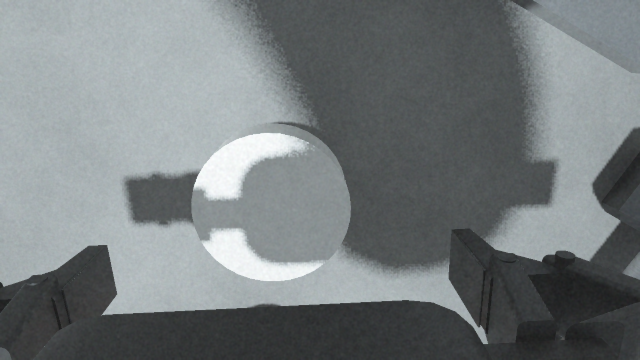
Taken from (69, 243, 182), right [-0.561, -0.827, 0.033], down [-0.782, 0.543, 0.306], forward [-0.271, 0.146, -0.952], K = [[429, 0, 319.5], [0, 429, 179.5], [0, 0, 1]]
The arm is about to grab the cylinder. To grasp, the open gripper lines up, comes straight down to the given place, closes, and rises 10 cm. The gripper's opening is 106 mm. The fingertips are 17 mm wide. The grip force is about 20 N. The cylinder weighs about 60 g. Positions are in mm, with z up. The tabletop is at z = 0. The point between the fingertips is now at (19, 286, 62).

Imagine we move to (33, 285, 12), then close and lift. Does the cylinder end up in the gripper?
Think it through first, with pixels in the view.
Open fingertips: (141, 183) and (397, 172)
Their height above the table: 12 mm
Way in: clear.
The fingers overlap it by 8 mm from their tips.
Width at the pads: 63 mm
Once gripped, the pads press on it about 5° from head-on.
Weight: about 60 g
Center of mass: (273, 202), 11 mm horizontally from the middle of where it's gripped
The pads can hold that.
Answer: Yes
